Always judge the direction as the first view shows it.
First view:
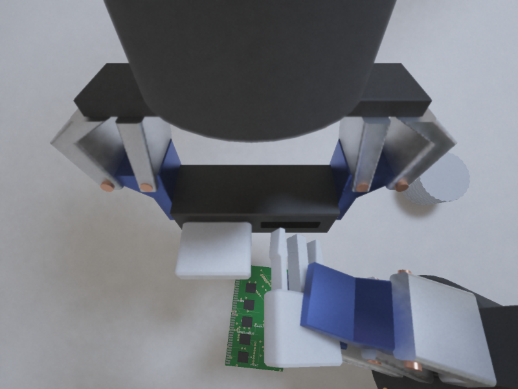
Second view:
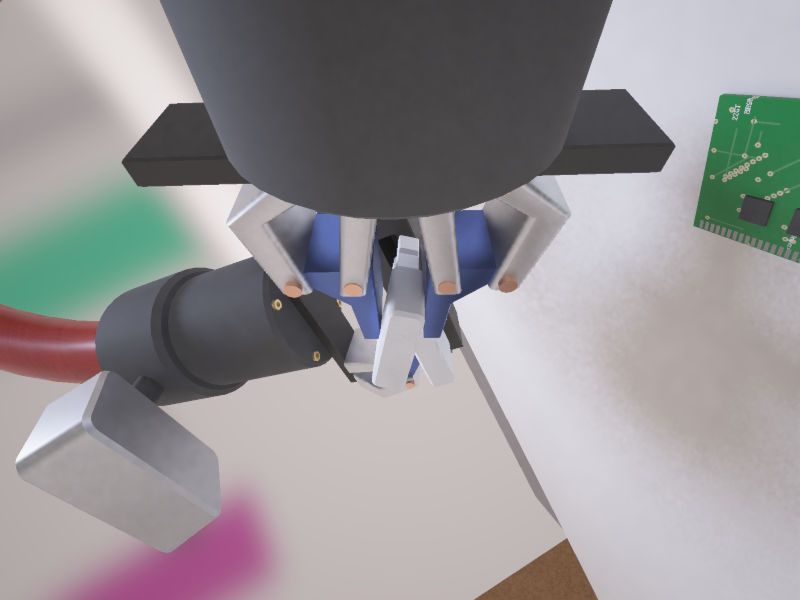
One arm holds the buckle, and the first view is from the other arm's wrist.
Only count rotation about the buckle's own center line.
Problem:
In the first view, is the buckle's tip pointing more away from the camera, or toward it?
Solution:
away

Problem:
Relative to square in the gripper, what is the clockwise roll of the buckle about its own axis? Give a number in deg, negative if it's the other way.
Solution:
12.8

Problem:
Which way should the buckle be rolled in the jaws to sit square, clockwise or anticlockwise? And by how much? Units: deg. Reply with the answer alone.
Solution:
12.8° anticlockwise
